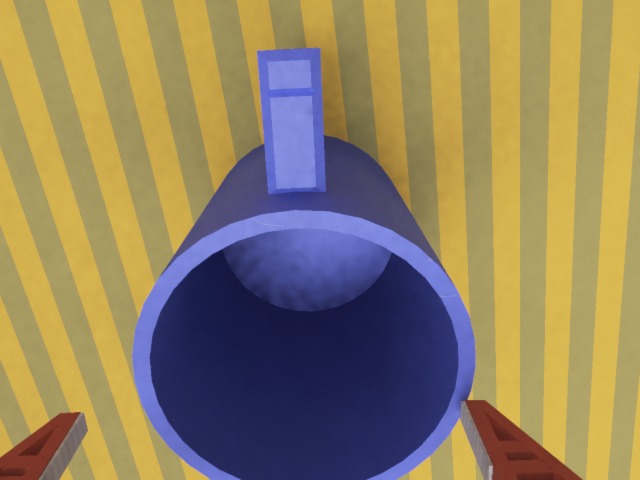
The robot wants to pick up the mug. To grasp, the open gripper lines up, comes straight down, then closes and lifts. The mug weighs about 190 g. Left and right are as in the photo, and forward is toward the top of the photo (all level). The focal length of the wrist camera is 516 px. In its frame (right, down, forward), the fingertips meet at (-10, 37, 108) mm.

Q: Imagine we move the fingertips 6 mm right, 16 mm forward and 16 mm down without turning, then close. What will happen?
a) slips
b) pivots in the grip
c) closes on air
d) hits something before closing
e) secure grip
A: e

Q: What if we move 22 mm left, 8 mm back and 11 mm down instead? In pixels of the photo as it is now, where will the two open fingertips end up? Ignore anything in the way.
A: (16, 417) and (352, 407)

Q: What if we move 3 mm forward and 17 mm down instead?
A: (112, 361) and (439, 352)

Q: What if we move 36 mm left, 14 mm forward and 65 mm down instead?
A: (47, 248) and (294, 241)
